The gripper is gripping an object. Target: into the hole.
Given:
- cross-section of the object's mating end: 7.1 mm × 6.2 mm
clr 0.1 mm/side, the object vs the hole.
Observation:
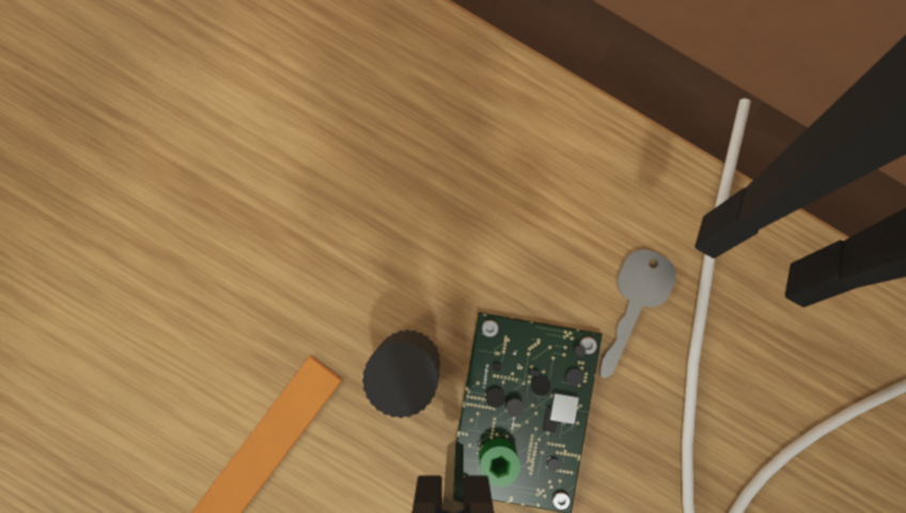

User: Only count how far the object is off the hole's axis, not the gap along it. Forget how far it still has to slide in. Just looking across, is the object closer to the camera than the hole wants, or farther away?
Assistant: closer

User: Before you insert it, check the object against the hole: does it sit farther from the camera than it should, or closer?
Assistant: Closer

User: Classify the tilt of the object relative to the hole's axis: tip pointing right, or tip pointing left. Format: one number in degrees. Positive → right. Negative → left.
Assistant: +1
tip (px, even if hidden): [455, 448]
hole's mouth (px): [500, 466]
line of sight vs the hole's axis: 22°
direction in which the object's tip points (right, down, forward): [0.02, -0.03, 1.00]
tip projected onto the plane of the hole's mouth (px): [455, 446]
